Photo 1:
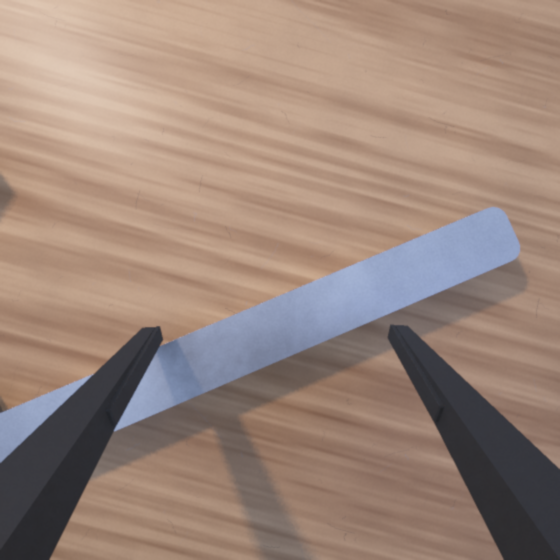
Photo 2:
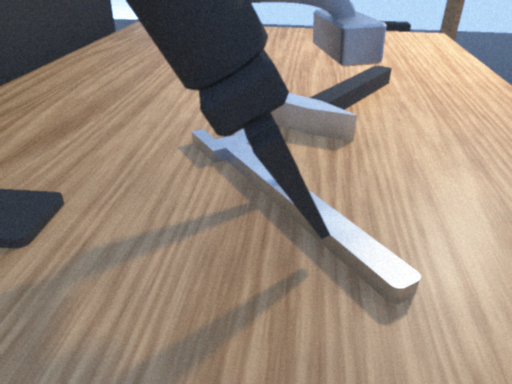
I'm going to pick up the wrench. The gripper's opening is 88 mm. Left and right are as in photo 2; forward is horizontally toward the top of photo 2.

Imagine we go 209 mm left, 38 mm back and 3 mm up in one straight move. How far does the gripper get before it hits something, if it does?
All the way
